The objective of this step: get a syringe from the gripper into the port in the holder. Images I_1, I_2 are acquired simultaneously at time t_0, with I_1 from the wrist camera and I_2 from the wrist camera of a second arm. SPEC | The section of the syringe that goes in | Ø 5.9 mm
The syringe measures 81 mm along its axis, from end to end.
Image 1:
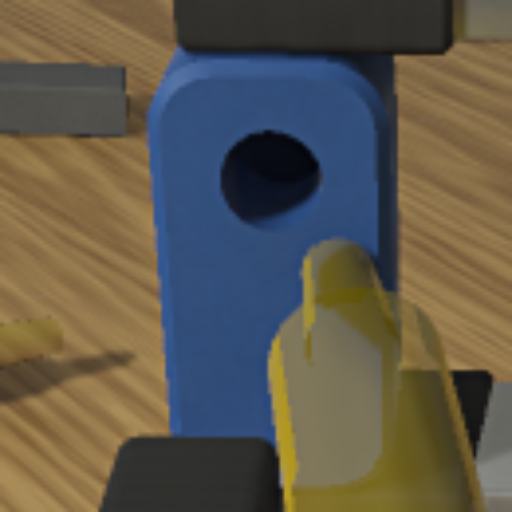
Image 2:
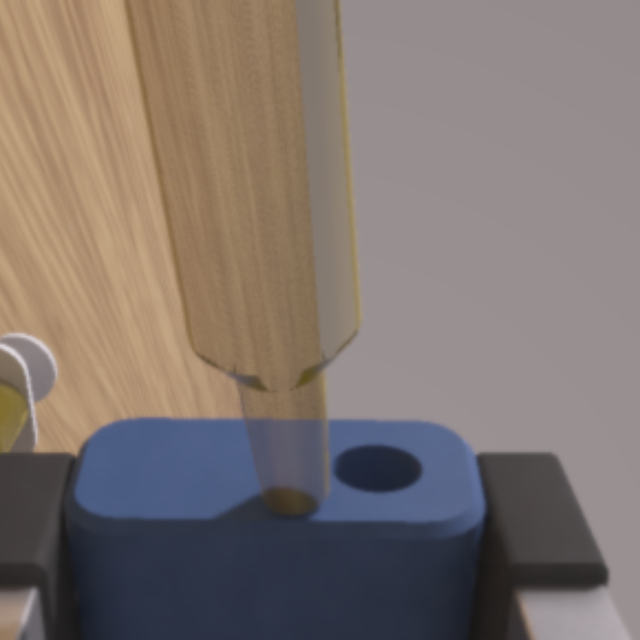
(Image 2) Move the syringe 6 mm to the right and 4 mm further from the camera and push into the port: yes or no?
No. Swing the syringe's rear end 6 degrees to the right and 8 degrees further from the camera, pivoting on its tip. Then make that move, and slide it straight in.
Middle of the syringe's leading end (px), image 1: [337, 271]
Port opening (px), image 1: [271, 181]
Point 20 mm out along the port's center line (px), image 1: [244, 286]
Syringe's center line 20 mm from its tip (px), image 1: [367, 417]
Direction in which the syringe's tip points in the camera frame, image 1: [-0.16, -0.59, 0.79]
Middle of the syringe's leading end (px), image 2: [295, 492]
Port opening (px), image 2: [377, 468]
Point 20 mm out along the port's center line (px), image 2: [393, 193]
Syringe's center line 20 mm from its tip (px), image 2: [261, 230]
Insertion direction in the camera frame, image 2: [0.00, 0.77, 0.64]
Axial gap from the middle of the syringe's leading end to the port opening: 1 mm
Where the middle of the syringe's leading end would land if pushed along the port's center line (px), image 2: [295, 498]
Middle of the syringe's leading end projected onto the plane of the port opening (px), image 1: [338, 269]
